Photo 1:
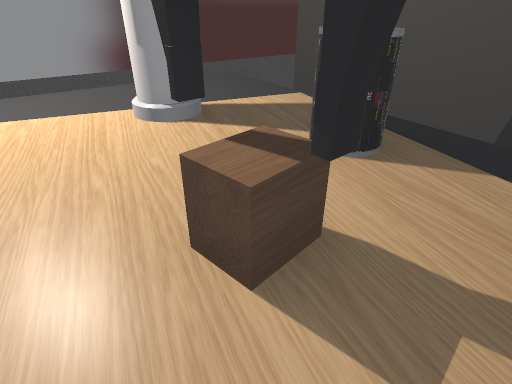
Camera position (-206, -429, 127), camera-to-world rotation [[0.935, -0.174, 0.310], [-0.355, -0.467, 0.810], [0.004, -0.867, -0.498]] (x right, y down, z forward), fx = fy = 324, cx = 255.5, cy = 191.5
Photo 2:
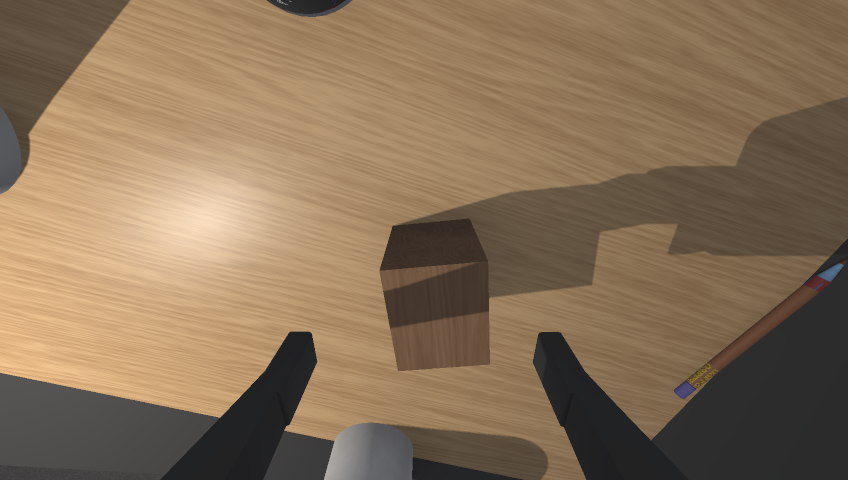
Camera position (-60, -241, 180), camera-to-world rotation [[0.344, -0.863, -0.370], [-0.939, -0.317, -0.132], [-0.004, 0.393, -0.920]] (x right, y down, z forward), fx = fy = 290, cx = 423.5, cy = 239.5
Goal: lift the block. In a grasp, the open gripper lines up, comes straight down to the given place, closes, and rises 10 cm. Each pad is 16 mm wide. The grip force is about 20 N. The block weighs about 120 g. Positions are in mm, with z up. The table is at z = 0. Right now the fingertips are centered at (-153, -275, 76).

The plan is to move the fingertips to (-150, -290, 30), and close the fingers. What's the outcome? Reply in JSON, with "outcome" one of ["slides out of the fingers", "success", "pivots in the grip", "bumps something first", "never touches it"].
{"outcome": "success"}

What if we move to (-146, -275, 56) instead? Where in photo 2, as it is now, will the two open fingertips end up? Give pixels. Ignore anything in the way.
(331, 309) and (527, 310)

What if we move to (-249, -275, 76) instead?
(281, 465) and (455, 466)

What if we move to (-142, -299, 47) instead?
(379, 305) and (563, 306)

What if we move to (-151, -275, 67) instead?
(322, 331) and (530, 331)
